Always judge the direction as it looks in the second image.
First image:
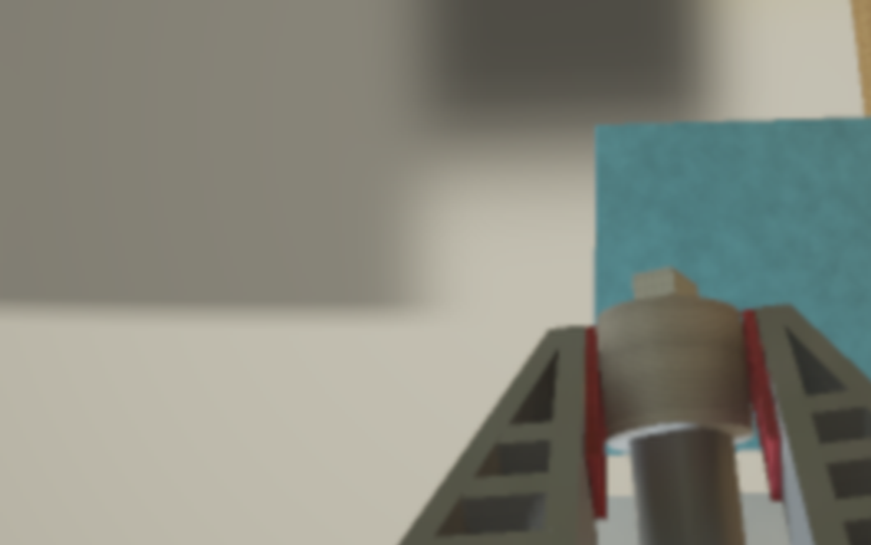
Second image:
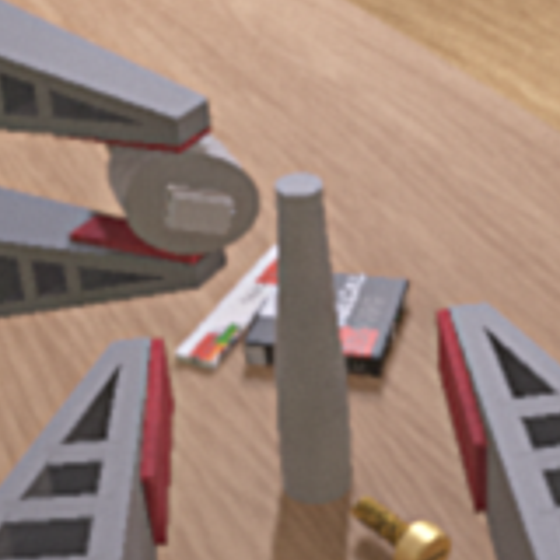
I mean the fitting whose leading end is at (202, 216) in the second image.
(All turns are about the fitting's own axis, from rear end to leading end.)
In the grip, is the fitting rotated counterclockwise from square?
No
